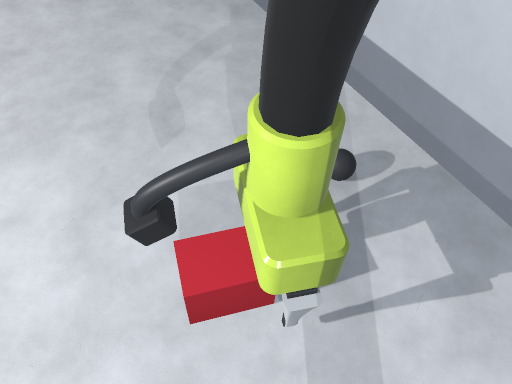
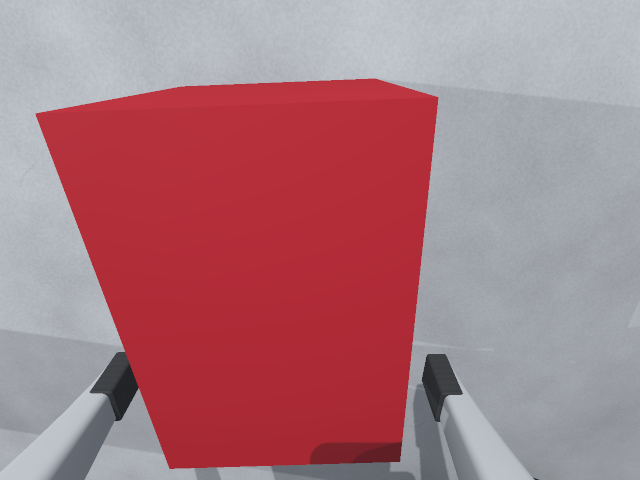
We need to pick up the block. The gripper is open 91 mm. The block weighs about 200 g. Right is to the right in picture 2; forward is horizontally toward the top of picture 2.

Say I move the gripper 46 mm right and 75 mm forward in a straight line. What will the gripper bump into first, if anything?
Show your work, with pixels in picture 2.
Path of the gripper's tip: (282, 366) to (467, 122)
Height above the table: 20 mm to 20 mm
After 43 mm, a finger hits the block at (166, 280).
Answer: The block
